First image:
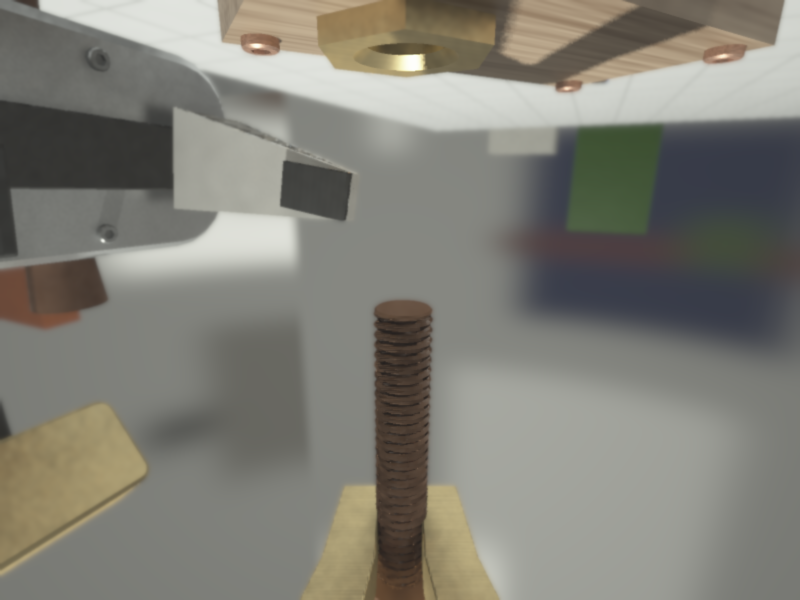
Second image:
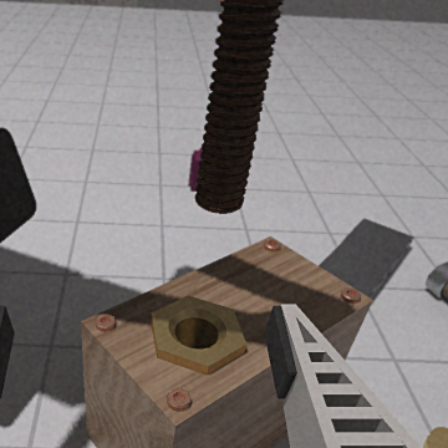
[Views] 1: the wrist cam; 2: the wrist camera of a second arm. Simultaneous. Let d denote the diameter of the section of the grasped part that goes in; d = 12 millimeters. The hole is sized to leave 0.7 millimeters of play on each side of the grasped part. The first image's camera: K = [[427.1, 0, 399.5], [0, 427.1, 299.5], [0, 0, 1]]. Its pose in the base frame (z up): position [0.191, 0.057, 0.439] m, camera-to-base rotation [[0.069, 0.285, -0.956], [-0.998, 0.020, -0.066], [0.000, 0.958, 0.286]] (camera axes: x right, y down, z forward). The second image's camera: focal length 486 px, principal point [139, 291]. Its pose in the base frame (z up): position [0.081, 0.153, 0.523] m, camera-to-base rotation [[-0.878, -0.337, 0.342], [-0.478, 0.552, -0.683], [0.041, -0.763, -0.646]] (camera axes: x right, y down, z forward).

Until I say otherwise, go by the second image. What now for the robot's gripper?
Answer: It's lined up and straight, so push it straight in.
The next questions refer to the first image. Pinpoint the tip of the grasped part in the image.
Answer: [403, 307]
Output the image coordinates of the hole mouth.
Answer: [406, 58]
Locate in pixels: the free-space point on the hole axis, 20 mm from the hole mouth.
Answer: [405, 183]
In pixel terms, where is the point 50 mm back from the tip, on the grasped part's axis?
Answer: [401, 516]
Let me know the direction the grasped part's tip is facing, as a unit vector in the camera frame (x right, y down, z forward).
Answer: [0.01, -0.96, -0.29]
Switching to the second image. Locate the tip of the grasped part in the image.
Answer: [218, 202]
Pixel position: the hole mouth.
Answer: [197, 328]
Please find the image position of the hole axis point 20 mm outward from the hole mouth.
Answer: [206, 276]
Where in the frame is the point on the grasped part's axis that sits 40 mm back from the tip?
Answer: [249, 16]
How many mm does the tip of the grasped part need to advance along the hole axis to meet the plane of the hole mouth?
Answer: 43 mm
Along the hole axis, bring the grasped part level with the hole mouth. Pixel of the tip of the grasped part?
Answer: [197, 328]
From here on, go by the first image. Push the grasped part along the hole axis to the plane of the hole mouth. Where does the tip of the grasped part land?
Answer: [404, 58]
